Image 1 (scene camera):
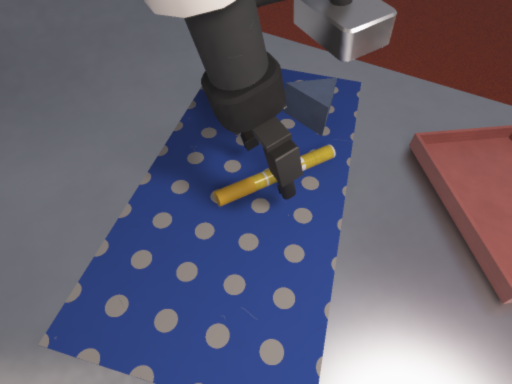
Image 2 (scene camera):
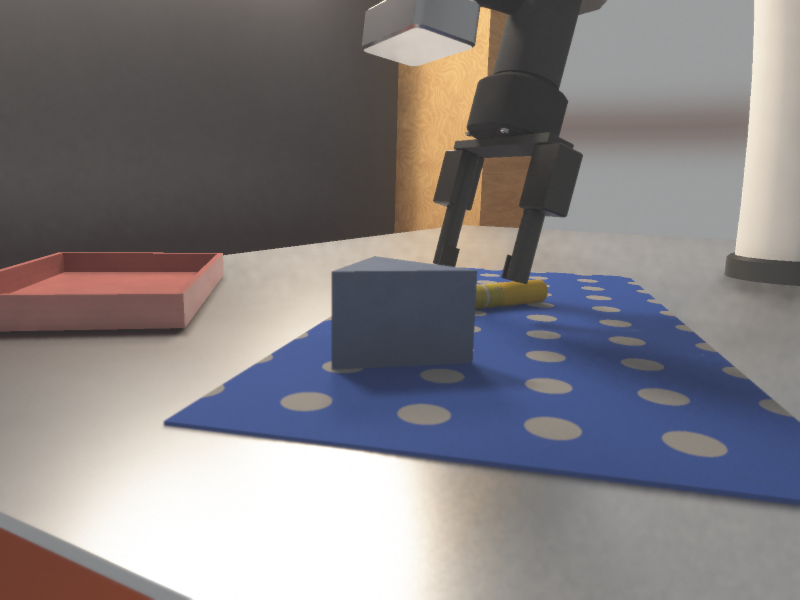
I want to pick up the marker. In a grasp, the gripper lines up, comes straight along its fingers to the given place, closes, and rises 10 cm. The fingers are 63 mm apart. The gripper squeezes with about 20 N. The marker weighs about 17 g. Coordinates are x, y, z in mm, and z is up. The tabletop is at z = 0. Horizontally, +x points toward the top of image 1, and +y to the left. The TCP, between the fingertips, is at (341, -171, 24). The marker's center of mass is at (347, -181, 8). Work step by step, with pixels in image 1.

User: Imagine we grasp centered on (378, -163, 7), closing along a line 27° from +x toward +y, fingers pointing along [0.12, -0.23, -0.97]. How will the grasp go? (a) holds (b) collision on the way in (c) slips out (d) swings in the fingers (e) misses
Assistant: Open fingertips: (247, 135) and (273, 172)
Their height above the table: 7 mm
Way in: a finger hits the marker at (267, 173).
Answer: b
